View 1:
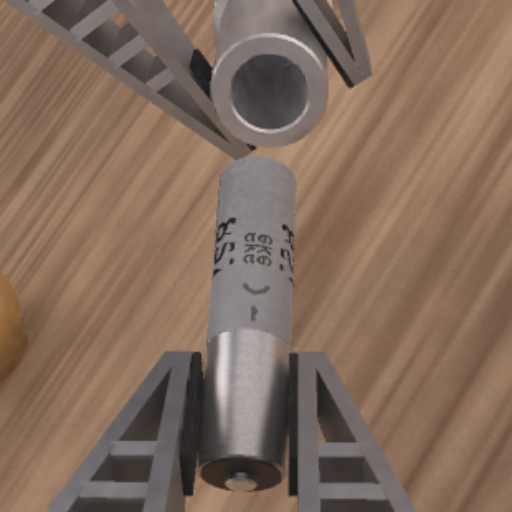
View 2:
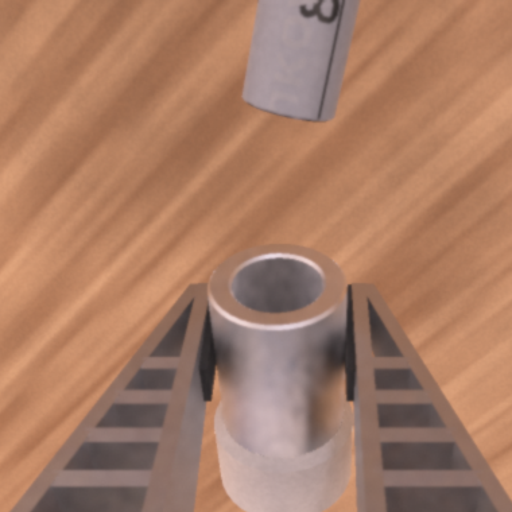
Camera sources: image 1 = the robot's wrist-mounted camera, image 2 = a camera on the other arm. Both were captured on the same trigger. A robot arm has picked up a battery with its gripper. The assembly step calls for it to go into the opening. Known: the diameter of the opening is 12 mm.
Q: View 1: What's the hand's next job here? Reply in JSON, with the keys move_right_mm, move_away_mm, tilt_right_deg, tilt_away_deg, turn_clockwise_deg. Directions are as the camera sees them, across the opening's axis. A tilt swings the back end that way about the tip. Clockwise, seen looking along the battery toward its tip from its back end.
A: {"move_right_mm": 0.9, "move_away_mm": -2.1, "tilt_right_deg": 0, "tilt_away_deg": -20, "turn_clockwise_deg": 0}

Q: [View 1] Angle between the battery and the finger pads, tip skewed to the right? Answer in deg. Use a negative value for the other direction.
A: 1

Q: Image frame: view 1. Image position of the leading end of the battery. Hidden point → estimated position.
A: [258, 180]

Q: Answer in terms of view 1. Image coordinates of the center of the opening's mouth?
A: [269, 94]

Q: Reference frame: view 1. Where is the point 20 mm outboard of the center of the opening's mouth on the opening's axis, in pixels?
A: [266, 156]

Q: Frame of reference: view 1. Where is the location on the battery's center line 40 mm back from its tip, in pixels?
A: [243, 445]

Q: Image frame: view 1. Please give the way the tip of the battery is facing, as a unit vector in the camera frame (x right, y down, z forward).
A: [0.03, -0.89, 0.45]

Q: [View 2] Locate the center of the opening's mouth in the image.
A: [277, 281]

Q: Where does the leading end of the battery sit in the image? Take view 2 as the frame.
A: [288, 110]

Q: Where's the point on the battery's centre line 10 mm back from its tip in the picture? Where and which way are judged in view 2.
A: [306, 15]

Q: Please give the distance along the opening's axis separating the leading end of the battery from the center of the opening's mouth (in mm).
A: 23 mm

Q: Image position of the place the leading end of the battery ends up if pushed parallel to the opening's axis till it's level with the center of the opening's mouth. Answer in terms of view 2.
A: [293, 277]

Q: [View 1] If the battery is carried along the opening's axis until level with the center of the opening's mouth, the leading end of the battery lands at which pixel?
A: [262, 106]

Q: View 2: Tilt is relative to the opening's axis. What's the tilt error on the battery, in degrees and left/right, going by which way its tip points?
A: 13° left

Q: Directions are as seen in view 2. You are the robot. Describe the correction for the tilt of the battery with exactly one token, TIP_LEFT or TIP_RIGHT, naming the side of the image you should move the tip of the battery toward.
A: TIP_RIGHT
